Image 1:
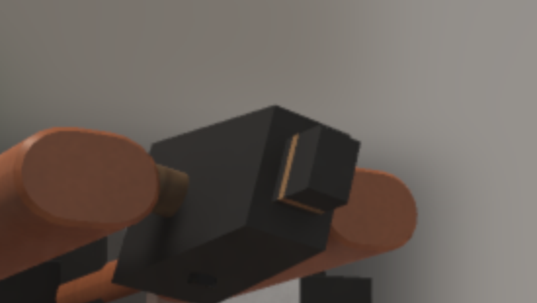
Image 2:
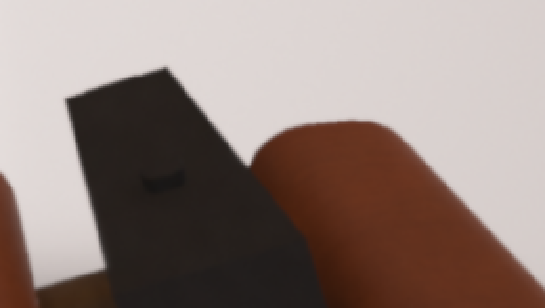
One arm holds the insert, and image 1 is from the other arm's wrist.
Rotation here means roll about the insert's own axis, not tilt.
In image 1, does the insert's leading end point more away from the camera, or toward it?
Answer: Toward
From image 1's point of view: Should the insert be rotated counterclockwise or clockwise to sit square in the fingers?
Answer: Counterclockwise
